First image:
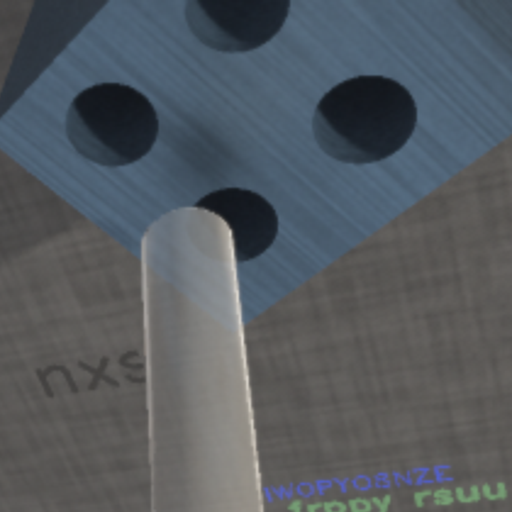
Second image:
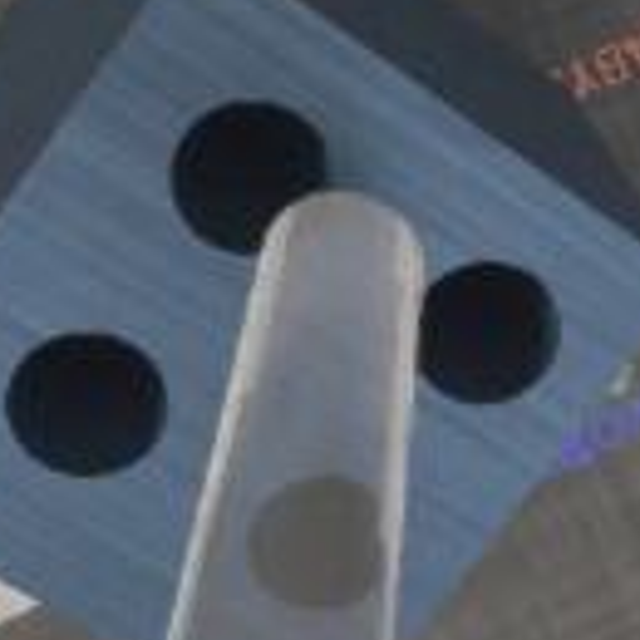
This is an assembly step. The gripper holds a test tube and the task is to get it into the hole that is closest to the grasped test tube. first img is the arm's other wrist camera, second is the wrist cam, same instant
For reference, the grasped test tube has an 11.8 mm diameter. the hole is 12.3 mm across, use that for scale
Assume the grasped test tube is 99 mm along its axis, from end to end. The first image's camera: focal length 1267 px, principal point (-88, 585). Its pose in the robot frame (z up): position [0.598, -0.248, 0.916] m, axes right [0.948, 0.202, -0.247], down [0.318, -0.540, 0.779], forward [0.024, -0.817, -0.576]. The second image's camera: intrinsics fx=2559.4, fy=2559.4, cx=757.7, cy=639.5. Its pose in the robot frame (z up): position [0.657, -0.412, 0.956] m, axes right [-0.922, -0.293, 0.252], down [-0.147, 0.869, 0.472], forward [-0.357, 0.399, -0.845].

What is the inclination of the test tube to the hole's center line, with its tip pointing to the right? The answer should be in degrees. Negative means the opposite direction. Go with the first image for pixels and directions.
-10
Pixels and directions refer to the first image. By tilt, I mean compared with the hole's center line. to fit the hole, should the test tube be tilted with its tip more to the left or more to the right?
right
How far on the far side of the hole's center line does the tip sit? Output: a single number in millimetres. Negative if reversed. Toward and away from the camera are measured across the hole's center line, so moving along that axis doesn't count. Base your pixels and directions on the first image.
-4
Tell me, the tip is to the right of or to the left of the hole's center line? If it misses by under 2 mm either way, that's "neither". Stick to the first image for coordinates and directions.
left
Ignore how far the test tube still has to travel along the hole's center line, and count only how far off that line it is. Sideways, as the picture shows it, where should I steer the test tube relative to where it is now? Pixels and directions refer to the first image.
Further right
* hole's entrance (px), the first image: (232, 226)
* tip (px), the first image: (186, 241)
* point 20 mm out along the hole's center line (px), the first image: (216, 322)
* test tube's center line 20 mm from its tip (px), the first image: (194, 344)
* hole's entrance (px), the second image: (252, 179)
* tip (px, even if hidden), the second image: (342, 263)
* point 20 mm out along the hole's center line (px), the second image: (277, 272)
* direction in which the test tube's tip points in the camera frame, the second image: [-0.08, -0.48, 0.87]
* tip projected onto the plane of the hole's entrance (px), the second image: (329, 222)
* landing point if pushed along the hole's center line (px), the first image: (194, 199)
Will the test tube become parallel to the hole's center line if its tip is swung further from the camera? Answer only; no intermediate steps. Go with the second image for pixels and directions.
no
